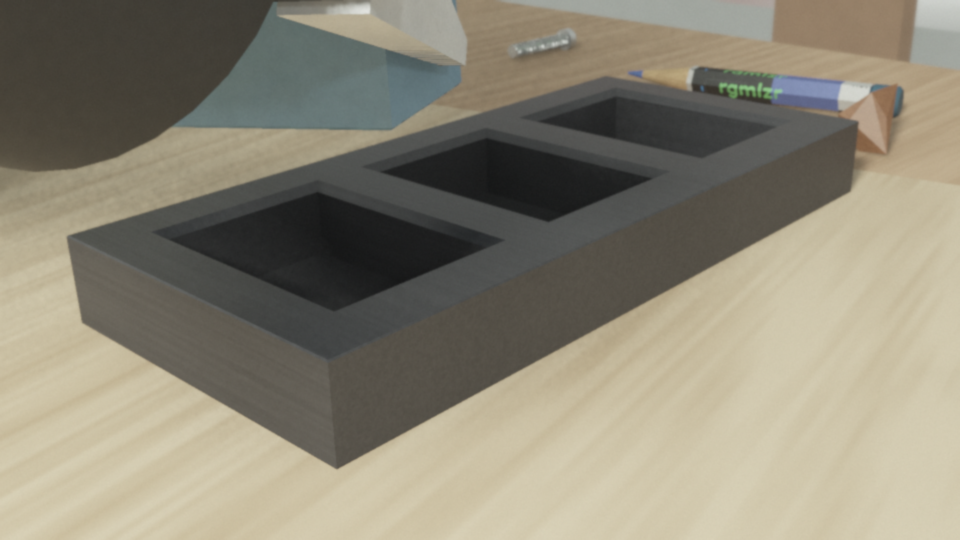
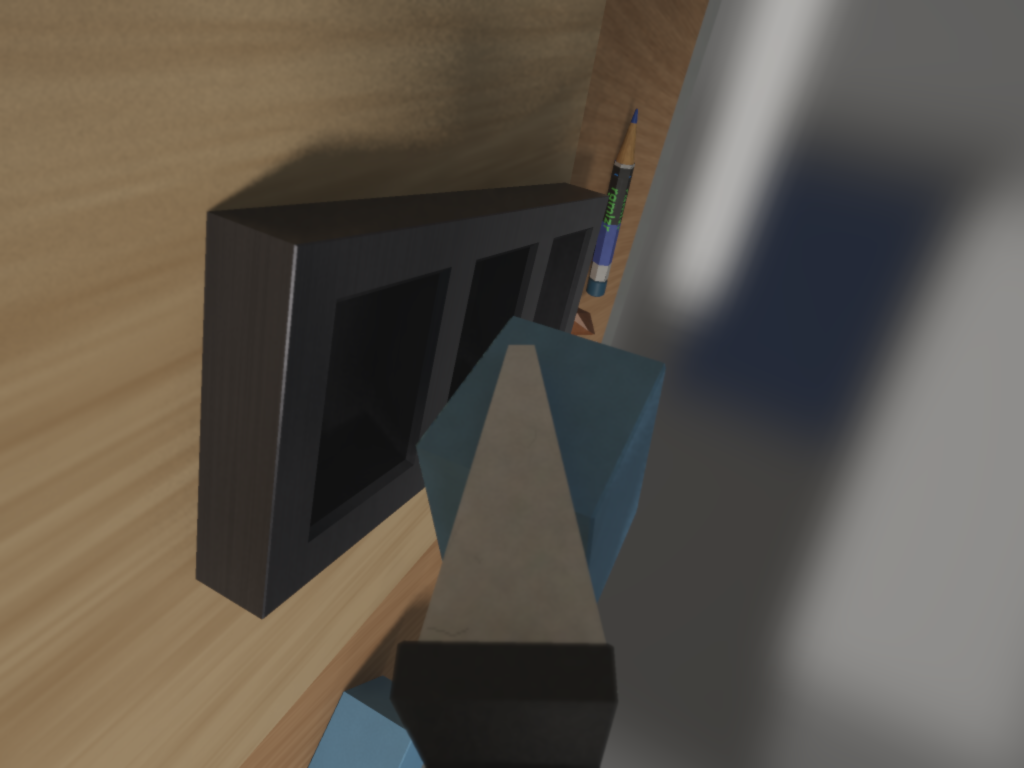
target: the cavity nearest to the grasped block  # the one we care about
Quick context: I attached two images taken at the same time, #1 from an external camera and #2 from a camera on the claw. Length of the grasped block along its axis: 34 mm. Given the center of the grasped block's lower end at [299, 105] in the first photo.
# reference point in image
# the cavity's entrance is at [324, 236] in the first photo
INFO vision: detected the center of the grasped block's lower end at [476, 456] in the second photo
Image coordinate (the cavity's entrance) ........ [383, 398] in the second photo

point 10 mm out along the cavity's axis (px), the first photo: [321, 190]
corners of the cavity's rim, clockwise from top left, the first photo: [164, 231], [316, 183], [492, 240], [335, 305]
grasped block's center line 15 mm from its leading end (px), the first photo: [290, 27]
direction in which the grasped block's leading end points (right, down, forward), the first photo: [0.06, 0.93, 0.36]
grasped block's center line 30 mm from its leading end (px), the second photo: [600, 506]
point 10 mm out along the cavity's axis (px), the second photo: [417, 413]
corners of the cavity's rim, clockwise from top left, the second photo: [342, 306], [446, 275], [411, 461], [314, 532]
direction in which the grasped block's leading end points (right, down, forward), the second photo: [-0.89, -0.31, 0.32]
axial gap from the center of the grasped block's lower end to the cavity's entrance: 28.9 mm
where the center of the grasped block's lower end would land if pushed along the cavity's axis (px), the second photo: [371, 408]
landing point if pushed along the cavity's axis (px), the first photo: [311, 243]
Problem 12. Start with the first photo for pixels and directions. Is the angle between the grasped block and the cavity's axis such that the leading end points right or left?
right
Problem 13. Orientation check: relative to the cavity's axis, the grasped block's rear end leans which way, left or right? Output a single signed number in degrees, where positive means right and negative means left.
-2
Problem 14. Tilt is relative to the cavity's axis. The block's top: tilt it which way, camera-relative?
Toward the camera.
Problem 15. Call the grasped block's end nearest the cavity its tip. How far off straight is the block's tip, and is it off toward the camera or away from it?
2°, toward the camera
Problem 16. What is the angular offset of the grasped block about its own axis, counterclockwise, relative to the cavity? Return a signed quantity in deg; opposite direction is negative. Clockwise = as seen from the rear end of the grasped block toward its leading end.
26
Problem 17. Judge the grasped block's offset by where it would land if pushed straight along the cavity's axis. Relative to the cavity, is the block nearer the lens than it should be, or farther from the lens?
Nearer
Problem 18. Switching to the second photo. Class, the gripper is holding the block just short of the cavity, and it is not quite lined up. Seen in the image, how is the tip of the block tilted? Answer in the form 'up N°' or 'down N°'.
down 3°
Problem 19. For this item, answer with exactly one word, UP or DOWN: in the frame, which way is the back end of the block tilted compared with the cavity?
UP
